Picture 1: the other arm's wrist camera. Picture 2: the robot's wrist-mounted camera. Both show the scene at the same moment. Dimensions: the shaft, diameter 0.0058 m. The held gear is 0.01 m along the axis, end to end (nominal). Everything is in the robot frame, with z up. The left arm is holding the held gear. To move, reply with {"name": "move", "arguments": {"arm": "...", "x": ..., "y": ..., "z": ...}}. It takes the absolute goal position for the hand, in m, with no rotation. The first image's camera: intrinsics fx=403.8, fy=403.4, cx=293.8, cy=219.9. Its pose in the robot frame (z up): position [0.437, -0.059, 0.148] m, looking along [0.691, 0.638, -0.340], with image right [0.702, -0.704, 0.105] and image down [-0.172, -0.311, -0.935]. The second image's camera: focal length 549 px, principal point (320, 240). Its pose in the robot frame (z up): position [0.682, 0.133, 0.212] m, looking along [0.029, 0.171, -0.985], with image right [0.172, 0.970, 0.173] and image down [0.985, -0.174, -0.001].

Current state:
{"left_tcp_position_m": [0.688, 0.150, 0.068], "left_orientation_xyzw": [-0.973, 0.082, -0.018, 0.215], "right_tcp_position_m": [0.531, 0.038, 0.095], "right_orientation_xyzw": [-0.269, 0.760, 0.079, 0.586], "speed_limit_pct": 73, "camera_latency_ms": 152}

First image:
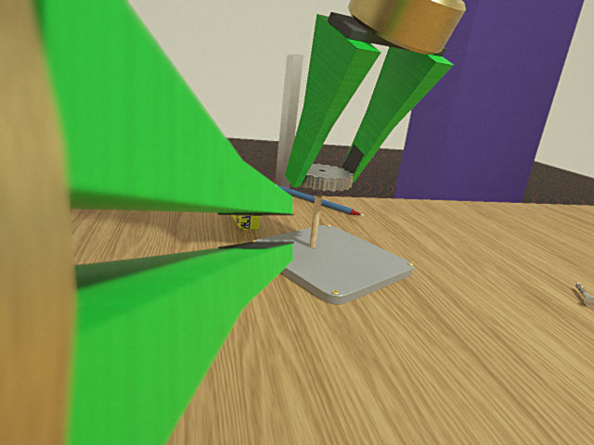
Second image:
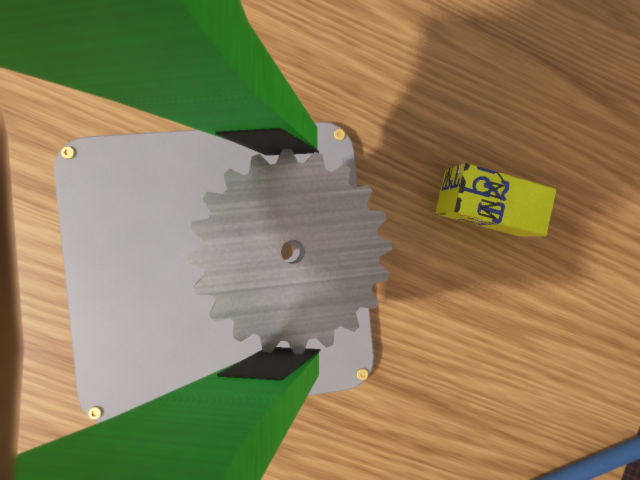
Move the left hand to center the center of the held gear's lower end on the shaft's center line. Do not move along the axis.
{"name": "move", "arguments": {"arm": "left", "x": 0.688, "y": 0.150, "z": 0.068}}
